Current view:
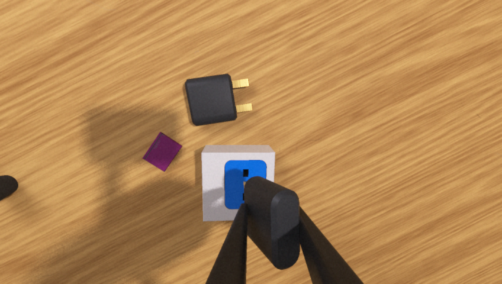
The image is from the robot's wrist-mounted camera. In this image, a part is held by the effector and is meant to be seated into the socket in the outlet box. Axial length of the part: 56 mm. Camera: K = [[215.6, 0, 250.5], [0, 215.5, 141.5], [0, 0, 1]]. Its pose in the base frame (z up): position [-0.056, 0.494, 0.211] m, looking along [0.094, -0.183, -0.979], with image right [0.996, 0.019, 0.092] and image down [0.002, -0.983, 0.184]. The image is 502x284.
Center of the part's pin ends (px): (246,199)
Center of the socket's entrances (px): (245,185)
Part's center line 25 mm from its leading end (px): (261,211)
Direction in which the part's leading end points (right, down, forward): [-0.40, -0.05, 0.91]
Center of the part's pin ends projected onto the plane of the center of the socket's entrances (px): (244,185)
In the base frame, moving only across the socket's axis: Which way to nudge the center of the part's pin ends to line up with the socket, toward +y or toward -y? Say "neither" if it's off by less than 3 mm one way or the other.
neither
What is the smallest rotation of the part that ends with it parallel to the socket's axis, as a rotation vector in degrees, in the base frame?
[7, -18, 0]
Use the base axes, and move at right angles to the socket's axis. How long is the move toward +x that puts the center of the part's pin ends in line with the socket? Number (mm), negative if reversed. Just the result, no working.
1.2
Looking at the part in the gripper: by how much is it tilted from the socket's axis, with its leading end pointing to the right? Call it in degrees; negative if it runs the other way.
-19
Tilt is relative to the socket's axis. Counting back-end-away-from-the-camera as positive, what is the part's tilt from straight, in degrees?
-4 degrees
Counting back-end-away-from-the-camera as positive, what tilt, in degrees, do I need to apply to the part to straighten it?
4 degrees
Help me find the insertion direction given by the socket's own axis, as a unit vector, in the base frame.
[0.00, 0.00, -1.00]
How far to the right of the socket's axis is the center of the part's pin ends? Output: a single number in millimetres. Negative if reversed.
-1.2
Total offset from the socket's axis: 1.2 mm
